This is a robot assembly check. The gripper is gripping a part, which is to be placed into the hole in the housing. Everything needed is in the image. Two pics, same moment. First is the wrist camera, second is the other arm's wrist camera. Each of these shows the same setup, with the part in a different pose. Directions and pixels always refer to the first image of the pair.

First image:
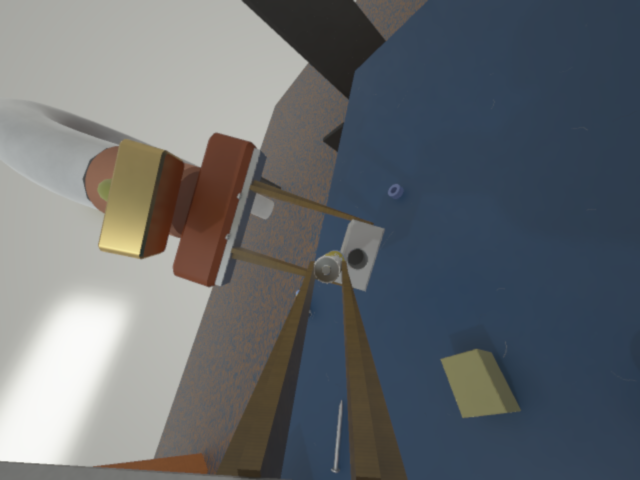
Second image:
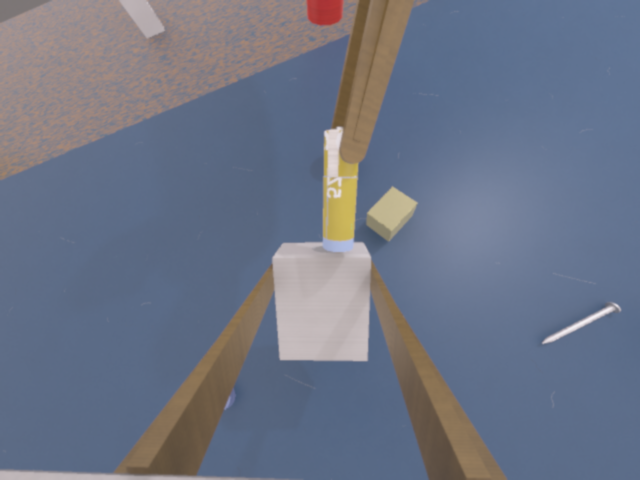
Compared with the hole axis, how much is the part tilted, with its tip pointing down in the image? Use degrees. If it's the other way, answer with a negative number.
0
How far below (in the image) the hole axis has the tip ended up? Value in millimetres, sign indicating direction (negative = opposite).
0.2
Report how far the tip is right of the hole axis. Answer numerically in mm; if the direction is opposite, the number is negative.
-16.7
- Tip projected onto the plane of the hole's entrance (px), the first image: (335, 259)

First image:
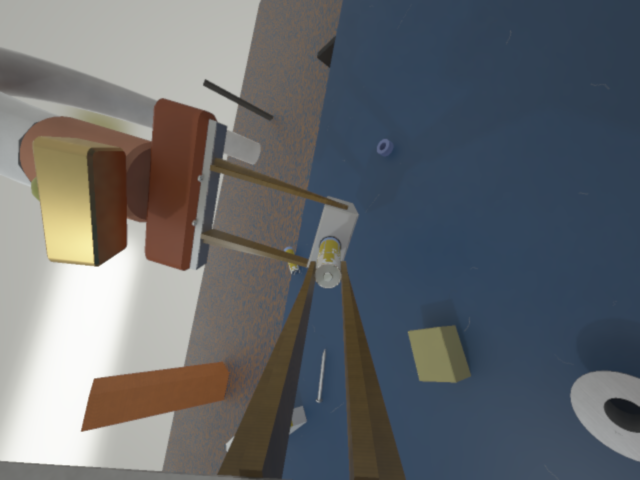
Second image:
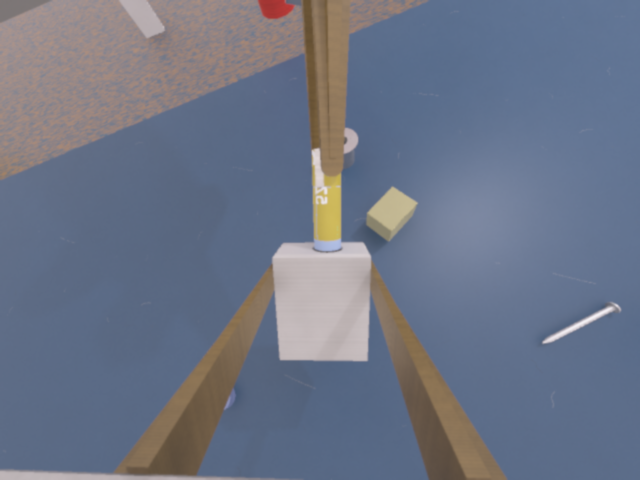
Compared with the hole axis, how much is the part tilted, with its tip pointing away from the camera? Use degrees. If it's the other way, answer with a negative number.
0
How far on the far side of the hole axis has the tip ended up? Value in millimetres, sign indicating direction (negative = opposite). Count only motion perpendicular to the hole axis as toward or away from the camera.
0.0
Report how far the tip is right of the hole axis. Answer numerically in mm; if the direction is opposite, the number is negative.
0.0
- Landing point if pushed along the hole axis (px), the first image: (330, 246)

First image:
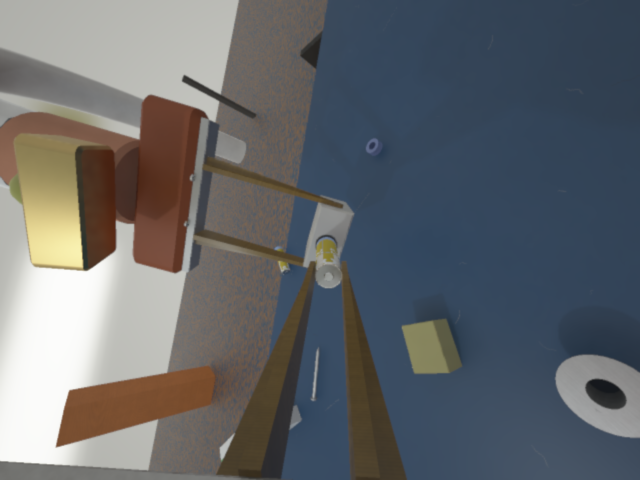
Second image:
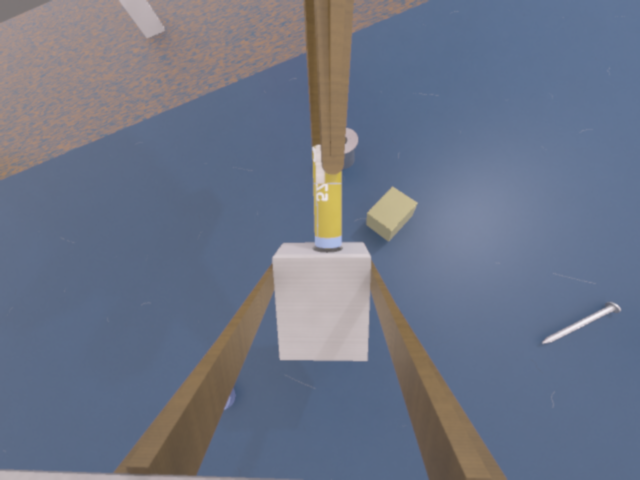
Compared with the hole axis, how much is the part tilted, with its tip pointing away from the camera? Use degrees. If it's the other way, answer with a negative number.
0
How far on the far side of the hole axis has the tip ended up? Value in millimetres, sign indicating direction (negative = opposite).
0.4
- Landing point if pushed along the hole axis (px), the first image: (326, 245)

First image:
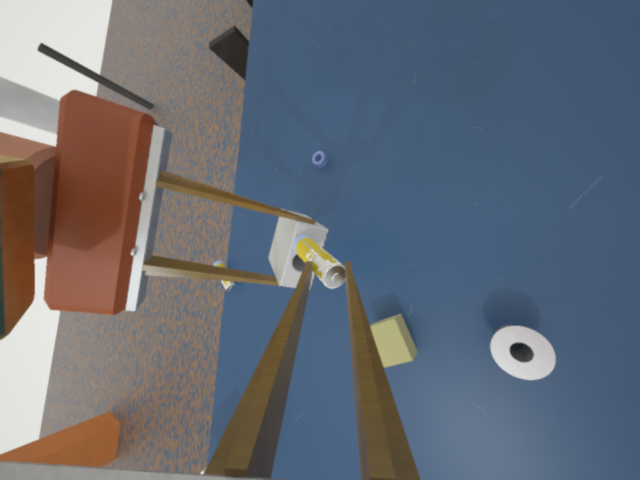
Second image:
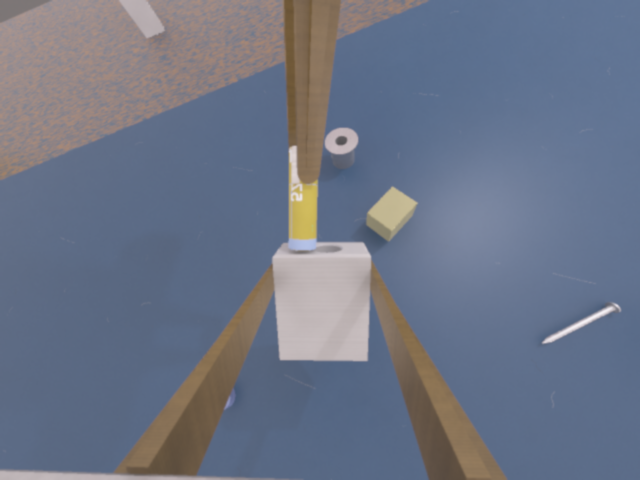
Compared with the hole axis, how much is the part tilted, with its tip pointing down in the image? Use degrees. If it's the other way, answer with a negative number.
-4
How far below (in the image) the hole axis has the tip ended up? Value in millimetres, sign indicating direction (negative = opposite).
-13.9
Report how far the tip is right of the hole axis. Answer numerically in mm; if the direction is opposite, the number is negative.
-0.6
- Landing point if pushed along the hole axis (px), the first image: (301, 243)

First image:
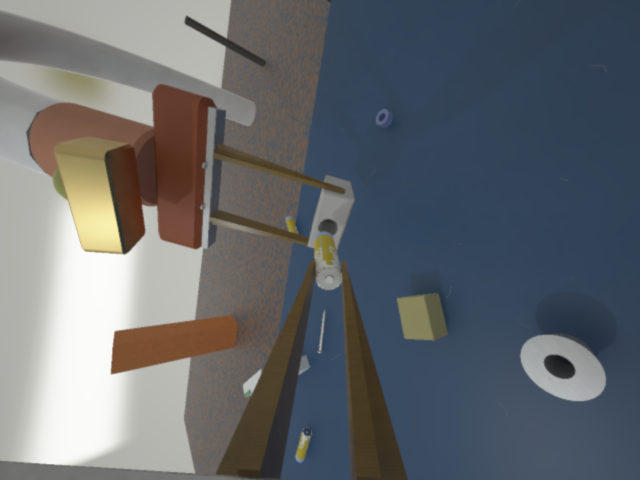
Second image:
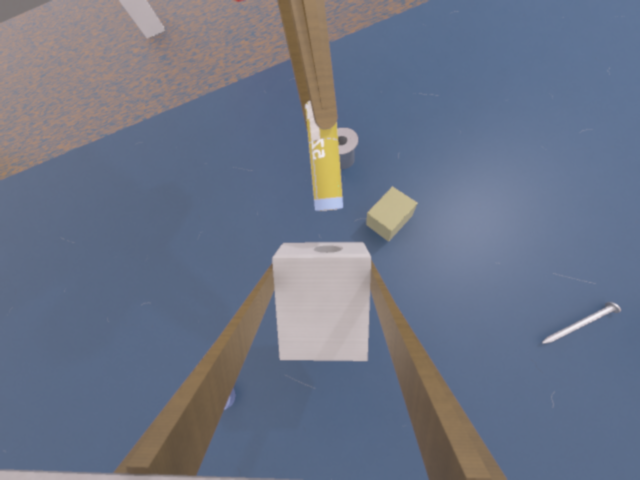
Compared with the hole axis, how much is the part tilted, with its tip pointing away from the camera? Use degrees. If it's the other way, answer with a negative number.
3
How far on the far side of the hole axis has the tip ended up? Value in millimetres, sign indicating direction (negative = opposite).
0.5
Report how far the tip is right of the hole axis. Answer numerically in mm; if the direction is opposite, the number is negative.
-2.6
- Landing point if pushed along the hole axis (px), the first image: (325, 228)

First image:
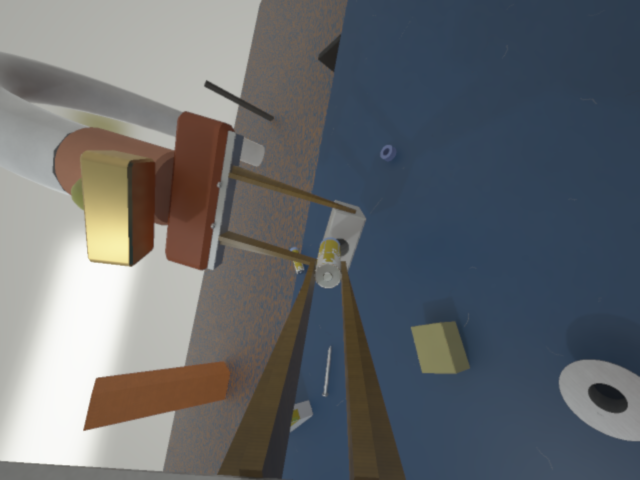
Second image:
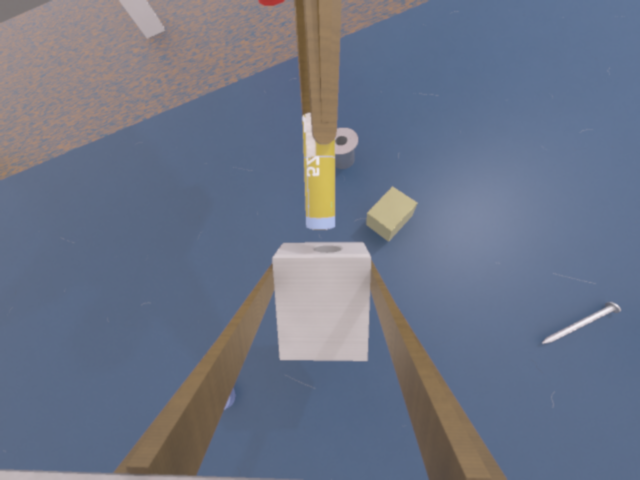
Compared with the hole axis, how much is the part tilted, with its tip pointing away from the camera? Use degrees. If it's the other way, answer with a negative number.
0
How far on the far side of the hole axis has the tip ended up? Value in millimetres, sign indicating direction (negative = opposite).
-5.3
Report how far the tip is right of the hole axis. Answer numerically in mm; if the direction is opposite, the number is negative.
-7.0
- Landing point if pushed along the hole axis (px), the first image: (330, 241)
